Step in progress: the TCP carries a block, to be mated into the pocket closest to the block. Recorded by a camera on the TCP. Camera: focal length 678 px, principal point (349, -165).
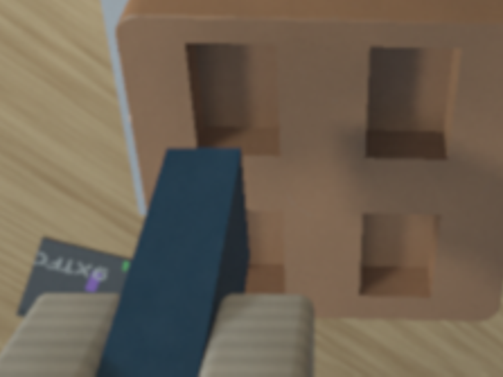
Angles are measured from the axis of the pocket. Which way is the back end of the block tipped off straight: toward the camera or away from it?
The back end is tipped toward the camera.

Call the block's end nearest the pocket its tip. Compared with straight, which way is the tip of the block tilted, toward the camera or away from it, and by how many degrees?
Away from the camera, 5°

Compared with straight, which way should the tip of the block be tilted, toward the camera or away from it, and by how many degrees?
Toward the camera, 5°

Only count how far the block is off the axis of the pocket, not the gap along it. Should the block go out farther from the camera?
No

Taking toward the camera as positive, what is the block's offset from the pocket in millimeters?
-2.5 mm

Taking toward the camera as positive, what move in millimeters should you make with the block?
2.5 mm
